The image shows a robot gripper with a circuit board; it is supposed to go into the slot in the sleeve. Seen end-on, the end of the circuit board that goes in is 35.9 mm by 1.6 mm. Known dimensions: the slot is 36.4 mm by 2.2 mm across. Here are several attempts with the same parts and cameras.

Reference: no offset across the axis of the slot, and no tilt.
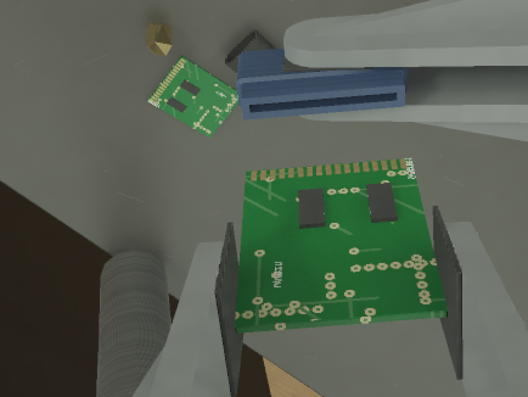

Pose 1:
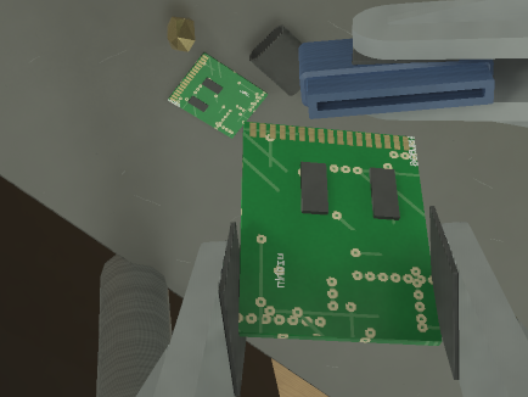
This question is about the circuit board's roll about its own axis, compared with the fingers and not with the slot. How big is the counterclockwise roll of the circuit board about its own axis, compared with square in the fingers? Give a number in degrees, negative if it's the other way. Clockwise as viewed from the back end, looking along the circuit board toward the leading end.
-14

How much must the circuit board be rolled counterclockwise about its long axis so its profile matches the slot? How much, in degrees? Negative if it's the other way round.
14

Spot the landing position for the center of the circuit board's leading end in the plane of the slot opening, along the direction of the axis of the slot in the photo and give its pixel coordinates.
(327, 108)

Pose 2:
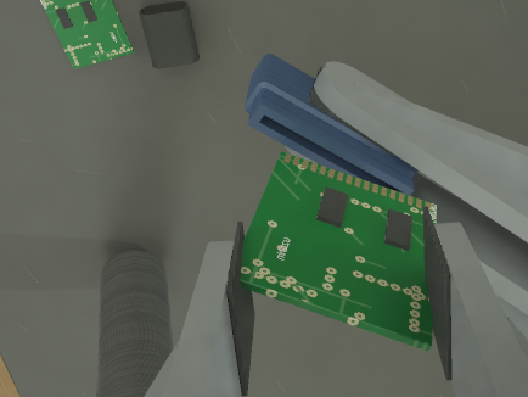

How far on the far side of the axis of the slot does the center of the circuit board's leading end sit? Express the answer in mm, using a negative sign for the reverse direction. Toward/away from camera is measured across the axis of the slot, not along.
3

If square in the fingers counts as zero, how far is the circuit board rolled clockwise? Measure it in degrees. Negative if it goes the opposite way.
22

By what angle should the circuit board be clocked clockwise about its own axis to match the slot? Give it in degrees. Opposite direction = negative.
15

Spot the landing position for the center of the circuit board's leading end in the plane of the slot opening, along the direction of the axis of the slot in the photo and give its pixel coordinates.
(357, 169)

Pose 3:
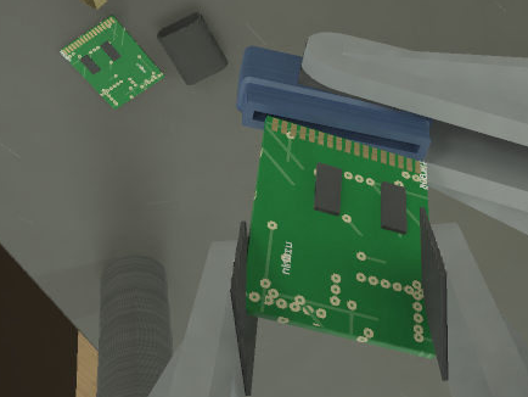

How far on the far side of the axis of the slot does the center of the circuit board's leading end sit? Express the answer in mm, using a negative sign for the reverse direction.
1

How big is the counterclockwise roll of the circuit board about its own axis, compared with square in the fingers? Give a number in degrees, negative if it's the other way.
-24

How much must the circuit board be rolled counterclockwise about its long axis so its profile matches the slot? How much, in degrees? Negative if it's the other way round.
5

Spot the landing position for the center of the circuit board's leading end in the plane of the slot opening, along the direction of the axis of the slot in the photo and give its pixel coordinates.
(346, 137)

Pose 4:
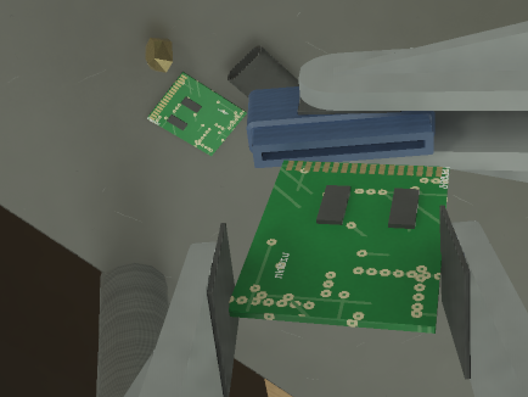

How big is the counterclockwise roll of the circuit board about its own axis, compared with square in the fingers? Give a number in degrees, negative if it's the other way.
0

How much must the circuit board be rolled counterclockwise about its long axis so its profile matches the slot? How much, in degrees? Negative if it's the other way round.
0

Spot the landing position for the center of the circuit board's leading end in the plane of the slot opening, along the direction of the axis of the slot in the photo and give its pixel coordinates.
(362, 149)
